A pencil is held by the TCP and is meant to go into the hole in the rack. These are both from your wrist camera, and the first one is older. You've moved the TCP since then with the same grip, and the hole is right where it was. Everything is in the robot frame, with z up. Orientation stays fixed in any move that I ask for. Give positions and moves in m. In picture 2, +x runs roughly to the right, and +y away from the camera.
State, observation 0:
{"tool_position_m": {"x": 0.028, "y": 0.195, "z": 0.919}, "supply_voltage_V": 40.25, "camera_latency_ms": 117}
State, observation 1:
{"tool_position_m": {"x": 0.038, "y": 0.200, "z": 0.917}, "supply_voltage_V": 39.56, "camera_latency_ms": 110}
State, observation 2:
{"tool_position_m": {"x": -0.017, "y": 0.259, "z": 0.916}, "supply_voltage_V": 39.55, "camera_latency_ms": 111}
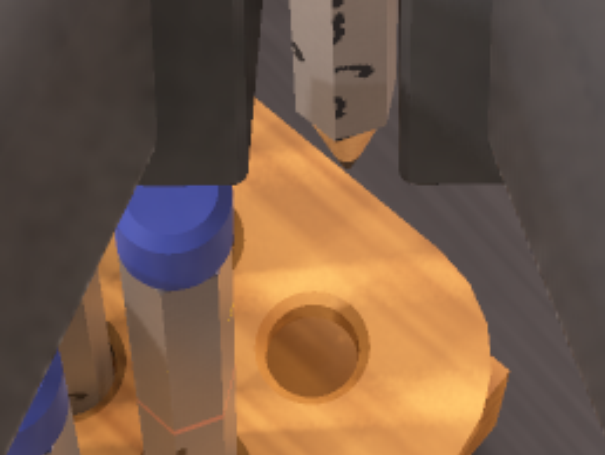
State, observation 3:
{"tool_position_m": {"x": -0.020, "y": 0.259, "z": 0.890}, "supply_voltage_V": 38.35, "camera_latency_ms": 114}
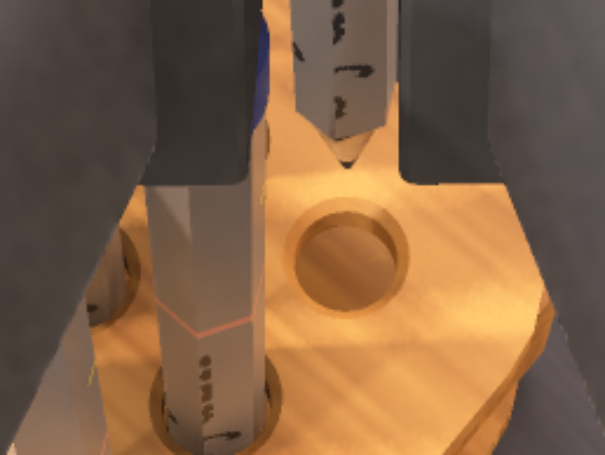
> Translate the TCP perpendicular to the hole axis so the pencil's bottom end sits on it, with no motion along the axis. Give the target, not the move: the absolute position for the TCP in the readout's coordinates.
{"x": -0.019, "y": 0.255, "z": 0.890}
